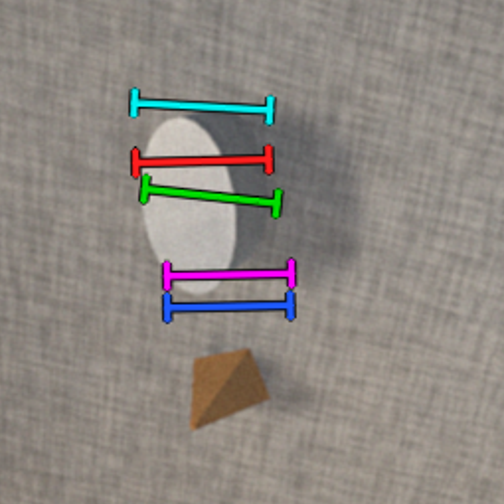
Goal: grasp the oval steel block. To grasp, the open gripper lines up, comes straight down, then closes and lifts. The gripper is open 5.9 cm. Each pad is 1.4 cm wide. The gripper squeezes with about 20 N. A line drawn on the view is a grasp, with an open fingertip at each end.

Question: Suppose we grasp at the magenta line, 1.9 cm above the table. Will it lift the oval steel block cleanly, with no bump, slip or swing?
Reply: No.
